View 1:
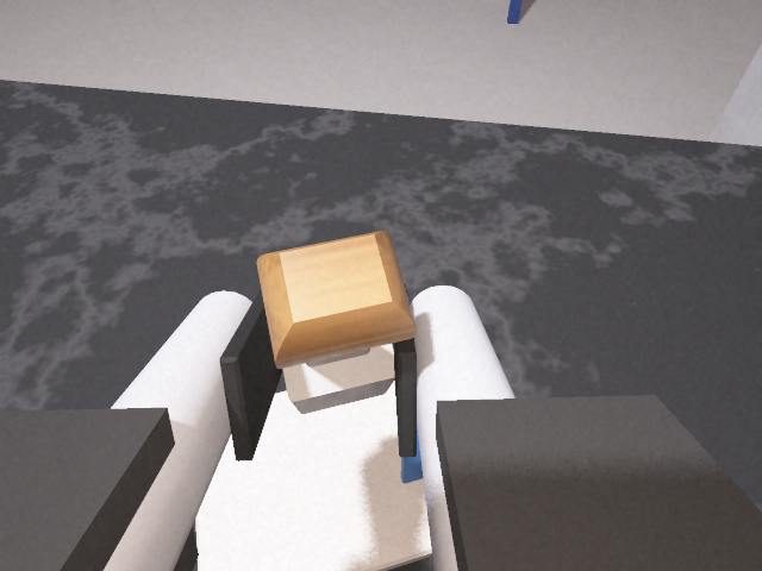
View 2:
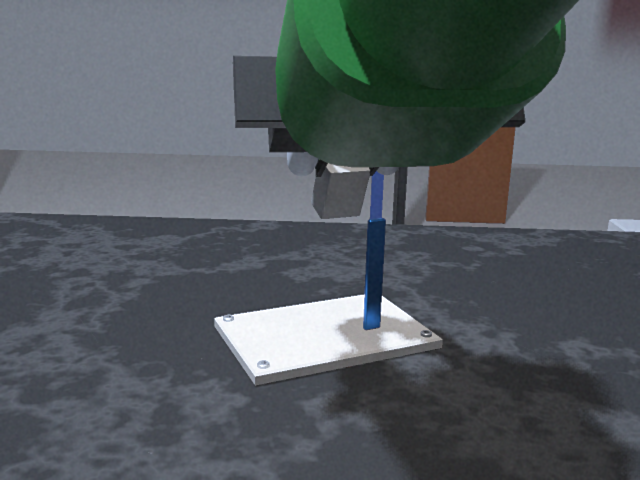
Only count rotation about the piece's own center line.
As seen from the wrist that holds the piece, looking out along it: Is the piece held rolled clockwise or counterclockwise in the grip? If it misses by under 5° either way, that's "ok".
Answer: counterclockwise
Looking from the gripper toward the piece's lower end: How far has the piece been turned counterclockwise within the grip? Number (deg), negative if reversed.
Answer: 12.8
